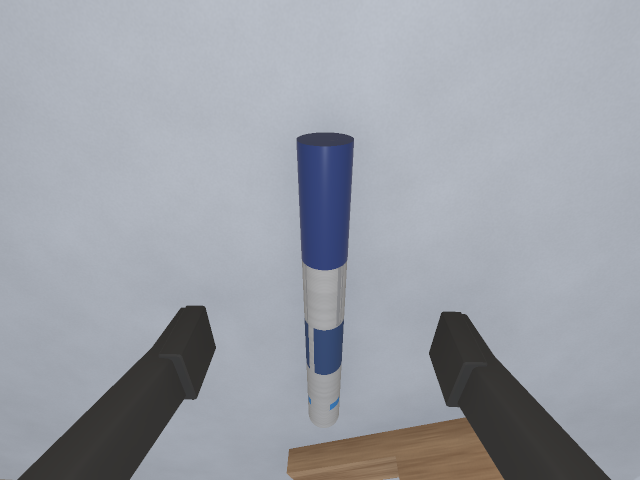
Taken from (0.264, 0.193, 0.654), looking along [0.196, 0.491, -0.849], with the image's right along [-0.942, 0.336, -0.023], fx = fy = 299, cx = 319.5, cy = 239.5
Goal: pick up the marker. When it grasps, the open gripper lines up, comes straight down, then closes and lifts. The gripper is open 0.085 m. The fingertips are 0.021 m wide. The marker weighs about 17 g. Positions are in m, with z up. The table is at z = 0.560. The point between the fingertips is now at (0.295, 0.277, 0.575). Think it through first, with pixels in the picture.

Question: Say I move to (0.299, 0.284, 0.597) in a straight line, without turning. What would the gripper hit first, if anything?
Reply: Path of the gripper's tip: (322, 330) to (316, 396)
Height above the table: 0.015 m to 0.037 m
Nothing is in the way.
Answer: Nothing
